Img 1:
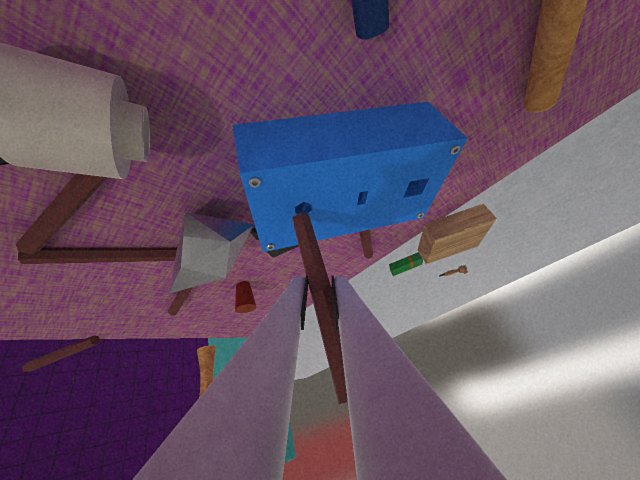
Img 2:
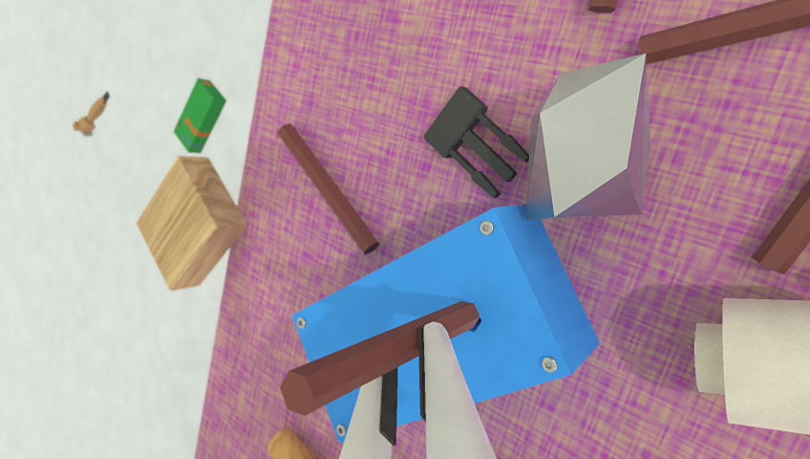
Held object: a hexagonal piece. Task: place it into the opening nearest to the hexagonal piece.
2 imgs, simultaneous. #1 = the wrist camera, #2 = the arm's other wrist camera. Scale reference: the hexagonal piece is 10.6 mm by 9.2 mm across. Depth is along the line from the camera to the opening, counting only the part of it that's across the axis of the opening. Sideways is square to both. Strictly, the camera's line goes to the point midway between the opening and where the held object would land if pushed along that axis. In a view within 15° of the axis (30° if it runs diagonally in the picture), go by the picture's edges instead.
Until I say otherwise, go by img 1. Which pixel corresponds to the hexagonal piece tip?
(300, 218)
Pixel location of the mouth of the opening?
(304, 209)
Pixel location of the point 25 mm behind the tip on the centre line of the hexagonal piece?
(311, 255)
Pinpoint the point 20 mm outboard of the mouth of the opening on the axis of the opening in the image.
(313, 236)
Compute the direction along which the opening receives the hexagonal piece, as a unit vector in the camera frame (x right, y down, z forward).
[-0.27, -0.79, 0.55]
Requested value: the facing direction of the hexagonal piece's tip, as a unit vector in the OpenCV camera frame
[-0.25, -0.80, 0.55]
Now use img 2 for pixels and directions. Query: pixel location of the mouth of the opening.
(467, 318)
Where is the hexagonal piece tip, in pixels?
(466, 314)
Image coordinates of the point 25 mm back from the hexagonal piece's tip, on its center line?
(433, 329)
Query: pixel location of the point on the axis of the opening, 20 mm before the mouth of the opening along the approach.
(442, 330)
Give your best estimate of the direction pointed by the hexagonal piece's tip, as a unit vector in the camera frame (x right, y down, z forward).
[0.54, -0.06, 0.84]
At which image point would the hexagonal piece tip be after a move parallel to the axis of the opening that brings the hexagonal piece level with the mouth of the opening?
(472, 311)
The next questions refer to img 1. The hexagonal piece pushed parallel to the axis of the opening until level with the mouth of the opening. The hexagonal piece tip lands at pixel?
(298, 212)
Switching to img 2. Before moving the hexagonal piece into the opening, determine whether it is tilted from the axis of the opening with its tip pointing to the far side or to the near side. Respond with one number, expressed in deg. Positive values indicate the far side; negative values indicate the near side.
+1
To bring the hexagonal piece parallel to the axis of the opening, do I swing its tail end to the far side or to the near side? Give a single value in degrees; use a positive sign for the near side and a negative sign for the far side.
-1
